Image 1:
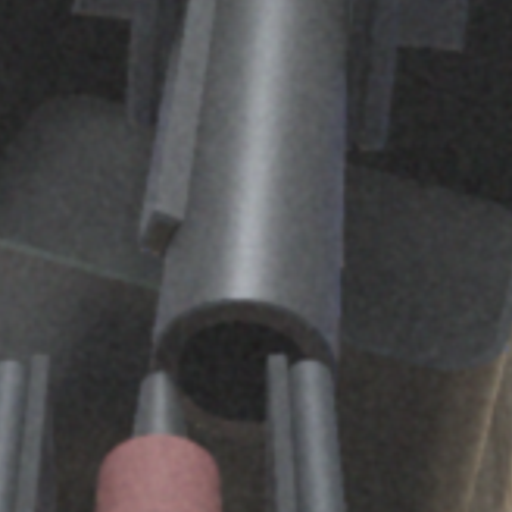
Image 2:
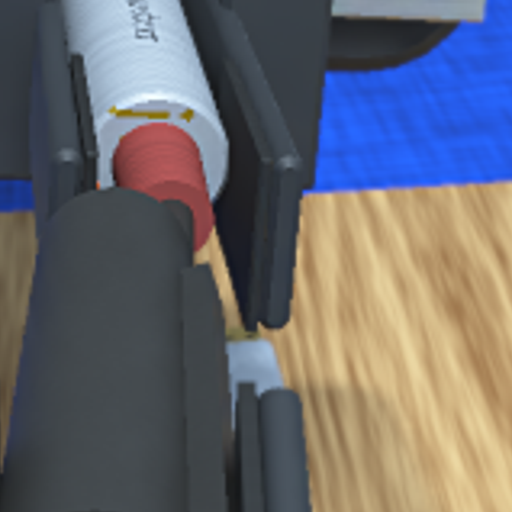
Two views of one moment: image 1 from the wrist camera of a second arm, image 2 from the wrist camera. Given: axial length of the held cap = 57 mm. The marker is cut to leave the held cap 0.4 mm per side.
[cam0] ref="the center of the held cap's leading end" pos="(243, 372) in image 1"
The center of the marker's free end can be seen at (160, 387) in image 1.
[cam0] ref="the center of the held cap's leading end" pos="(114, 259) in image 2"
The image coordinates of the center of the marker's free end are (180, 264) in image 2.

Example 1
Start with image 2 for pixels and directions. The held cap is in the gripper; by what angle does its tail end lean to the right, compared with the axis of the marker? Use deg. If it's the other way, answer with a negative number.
-4.6

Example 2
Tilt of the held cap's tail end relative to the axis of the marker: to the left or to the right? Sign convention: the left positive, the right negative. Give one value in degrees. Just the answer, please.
4.6
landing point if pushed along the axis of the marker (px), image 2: (113, 255)
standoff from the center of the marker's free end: 0.9 mm

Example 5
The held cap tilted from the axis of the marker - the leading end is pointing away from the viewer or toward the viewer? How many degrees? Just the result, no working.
3.8 deg away

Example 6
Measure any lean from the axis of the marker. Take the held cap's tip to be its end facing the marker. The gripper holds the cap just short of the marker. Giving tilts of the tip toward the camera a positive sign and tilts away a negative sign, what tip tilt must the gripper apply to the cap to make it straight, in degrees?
+3.8°
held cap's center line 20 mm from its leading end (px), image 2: (108, 354)
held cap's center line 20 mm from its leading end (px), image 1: (259, 203)
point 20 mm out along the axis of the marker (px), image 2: (205, 369)

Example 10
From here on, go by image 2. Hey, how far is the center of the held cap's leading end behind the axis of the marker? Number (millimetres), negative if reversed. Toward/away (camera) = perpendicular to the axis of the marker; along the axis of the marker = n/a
-2.2

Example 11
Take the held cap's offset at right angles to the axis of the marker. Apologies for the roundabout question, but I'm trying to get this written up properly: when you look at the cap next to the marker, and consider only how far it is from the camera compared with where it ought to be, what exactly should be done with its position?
Move it farther from the camera
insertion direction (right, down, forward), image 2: [-0.08, -0.25, 0.96]
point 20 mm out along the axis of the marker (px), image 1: (163, 223)

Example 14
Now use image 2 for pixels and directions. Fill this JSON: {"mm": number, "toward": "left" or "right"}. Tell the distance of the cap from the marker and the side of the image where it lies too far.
{"mm": 5.8, "toward": "left"}
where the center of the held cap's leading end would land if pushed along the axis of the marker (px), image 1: (243, 380)

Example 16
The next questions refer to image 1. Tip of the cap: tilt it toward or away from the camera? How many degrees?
Toward, 2.5°

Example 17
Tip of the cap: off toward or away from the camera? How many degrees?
Away, 2.5°
